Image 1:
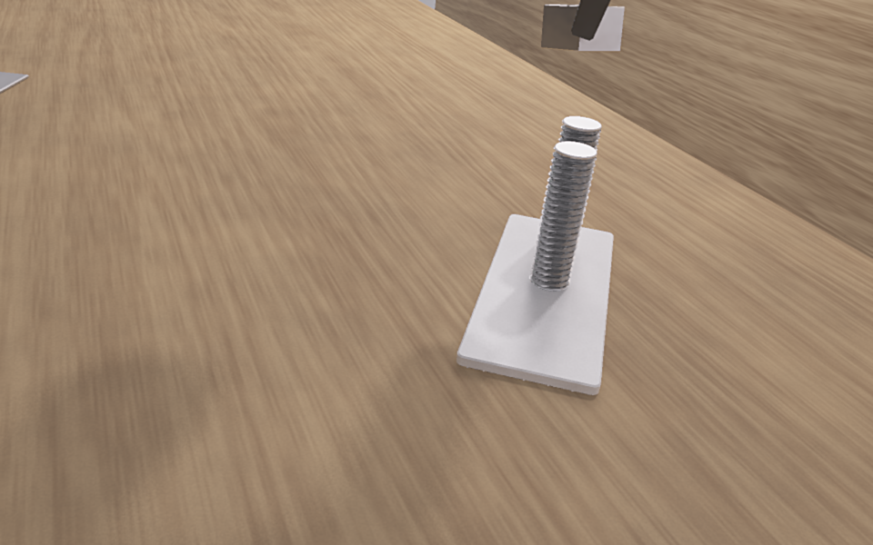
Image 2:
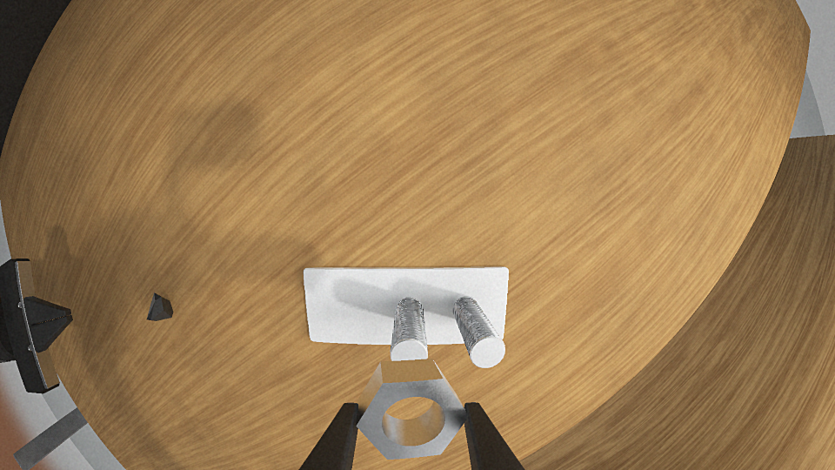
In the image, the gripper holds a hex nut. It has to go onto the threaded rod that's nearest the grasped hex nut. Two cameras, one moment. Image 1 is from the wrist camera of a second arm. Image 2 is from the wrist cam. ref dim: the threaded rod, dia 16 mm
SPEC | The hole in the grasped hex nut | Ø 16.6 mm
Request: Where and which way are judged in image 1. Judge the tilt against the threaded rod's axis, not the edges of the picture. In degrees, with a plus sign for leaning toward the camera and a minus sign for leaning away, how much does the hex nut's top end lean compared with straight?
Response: -8°

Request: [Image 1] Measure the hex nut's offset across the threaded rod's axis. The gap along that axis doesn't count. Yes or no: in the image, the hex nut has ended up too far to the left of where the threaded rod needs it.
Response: Yes

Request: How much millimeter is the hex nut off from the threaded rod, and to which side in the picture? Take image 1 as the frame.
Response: 5.0 mm to the left

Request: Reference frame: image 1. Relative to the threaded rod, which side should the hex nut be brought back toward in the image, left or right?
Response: Right

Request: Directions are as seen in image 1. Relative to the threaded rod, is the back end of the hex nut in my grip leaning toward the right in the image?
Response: No

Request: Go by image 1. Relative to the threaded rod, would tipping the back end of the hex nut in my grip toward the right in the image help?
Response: Yes
